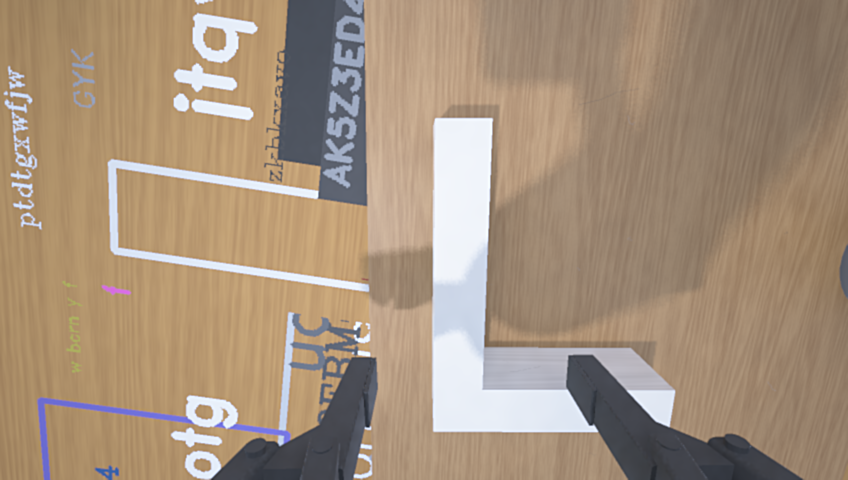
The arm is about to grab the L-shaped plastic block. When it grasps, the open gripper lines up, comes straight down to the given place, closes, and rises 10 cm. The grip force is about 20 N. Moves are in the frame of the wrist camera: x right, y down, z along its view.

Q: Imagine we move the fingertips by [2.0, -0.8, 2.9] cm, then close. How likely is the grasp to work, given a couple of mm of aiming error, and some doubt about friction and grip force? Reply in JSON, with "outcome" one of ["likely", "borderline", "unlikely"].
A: {"outcome": "borderline"}

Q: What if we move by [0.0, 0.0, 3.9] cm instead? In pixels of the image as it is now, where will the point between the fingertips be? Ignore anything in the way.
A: [460, 341]

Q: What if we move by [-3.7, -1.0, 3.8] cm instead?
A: [376, 318]
